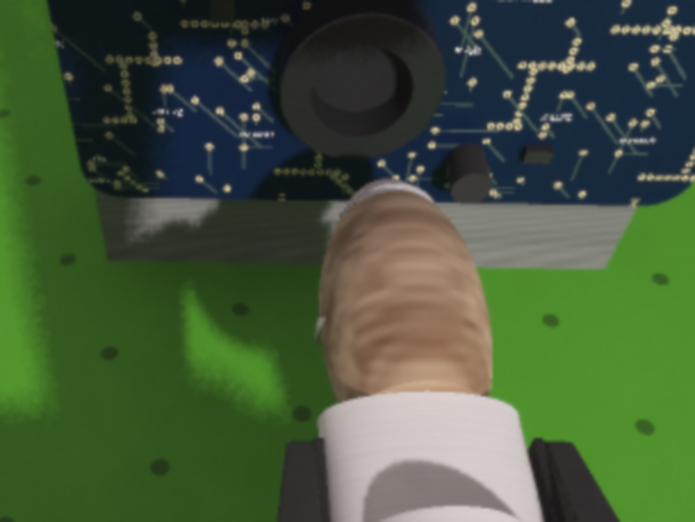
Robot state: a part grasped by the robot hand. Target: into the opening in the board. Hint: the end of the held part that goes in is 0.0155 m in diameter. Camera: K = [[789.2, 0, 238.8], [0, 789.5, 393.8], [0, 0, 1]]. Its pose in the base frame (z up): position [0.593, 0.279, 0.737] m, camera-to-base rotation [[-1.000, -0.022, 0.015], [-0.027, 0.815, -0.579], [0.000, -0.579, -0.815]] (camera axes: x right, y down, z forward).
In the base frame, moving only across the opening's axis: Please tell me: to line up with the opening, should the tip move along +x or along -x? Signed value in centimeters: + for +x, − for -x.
0.40
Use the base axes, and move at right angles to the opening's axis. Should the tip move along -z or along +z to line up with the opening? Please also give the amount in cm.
+z, 1.07 cm
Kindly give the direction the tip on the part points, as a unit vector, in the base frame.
[0.03, -1.00, 0.00]
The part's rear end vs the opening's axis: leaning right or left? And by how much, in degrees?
right, 1.4°
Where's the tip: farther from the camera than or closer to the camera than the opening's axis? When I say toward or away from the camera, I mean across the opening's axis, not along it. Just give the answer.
farther
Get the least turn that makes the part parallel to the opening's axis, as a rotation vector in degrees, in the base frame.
[0, 0, -1]
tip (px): (383, 204)
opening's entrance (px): (361, 94)
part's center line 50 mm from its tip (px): (426, 477)
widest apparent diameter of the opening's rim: 104 px
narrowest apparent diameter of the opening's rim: 88 px
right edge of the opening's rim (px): (413, 84)
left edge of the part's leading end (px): (352, 209)
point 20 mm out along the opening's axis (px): (370, 176)
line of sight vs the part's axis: 42.1°
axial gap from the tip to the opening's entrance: 1.36 cm
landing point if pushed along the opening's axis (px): (377, 150)
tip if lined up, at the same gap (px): (367, 148)
